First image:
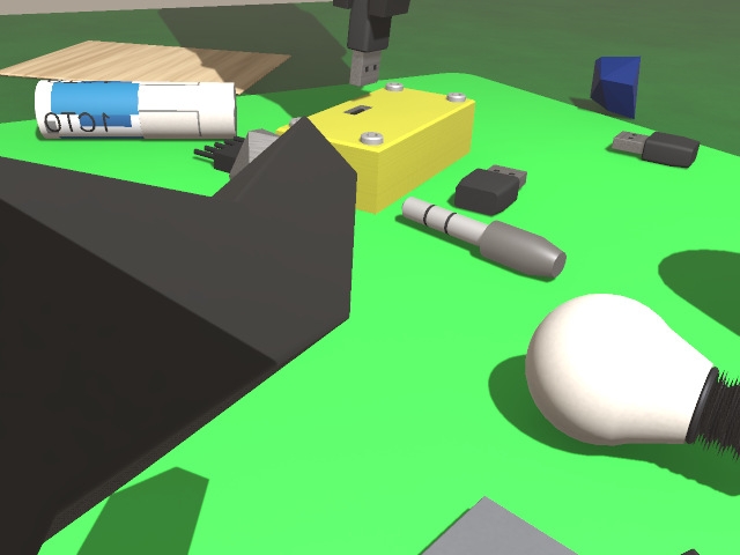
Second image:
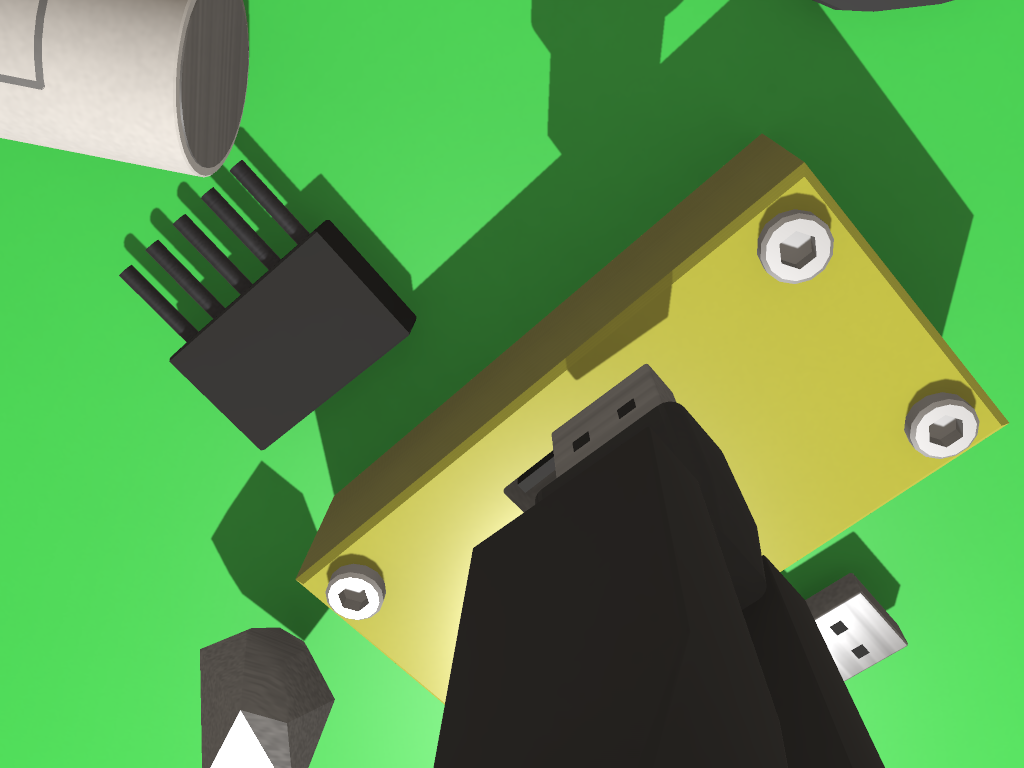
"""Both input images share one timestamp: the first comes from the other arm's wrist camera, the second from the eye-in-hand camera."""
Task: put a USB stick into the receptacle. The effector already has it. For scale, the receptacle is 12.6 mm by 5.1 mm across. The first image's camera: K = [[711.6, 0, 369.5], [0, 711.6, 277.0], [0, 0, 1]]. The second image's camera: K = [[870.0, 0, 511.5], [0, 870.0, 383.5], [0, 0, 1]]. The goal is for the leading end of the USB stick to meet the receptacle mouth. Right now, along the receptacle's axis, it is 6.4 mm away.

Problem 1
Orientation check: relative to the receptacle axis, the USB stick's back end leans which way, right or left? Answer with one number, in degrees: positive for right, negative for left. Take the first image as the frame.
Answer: 4

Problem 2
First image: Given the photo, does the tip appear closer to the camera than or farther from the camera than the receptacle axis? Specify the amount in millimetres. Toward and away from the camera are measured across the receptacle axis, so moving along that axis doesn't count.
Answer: 11.7 mm farther

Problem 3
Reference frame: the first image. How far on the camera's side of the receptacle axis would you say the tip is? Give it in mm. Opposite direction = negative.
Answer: -11.7

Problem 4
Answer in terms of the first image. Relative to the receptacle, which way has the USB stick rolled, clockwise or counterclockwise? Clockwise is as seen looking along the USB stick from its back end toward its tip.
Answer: clockwise

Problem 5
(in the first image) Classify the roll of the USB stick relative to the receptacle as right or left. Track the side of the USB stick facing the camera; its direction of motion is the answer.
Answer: left

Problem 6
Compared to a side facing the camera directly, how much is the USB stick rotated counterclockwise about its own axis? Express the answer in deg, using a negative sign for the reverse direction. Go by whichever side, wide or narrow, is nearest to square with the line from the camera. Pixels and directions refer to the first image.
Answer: -31

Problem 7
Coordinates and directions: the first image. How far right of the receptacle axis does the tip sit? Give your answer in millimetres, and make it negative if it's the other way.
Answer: 1.7

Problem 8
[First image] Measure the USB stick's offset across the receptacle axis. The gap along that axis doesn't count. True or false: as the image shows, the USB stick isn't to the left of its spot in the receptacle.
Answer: True

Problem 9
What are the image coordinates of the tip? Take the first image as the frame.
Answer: (363, 83)

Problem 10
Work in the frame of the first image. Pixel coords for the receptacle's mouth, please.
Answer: (358, 109)

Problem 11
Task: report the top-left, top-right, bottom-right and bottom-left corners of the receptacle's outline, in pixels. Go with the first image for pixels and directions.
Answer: (341, 112), (360, 104), (373, 107), (355, 115)

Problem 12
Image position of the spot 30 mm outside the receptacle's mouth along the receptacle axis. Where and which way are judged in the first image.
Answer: (360, 17)

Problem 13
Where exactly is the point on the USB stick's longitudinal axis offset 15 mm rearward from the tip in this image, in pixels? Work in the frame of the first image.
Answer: (368, 39)

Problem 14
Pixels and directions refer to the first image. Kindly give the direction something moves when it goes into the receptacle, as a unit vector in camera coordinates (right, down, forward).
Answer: [-0.04, 0.88, 0.47]

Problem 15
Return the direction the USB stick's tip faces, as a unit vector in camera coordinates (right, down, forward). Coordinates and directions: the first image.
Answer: [-0.12, 0.87, 0.47]

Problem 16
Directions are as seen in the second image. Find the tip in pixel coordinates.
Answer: (611, 413)

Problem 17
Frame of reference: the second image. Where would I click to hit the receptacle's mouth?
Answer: (558, 473)

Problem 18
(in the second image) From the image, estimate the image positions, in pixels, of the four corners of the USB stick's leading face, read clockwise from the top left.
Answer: (549, 432), (646, 361), (673, 393), (577, 462)

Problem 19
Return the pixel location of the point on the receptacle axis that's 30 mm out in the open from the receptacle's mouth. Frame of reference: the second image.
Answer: (555, 661)

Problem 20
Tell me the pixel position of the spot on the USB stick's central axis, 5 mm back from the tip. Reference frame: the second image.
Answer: (617, 437)

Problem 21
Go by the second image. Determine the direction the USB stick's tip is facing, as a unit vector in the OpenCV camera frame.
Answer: [-0.02, -0.43, 0.90]

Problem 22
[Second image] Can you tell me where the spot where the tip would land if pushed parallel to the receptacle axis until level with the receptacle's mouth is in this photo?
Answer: (608, 386)

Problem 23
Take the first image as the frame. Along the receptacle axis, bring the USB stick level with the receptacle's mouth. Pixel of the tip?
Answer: (363, 101)
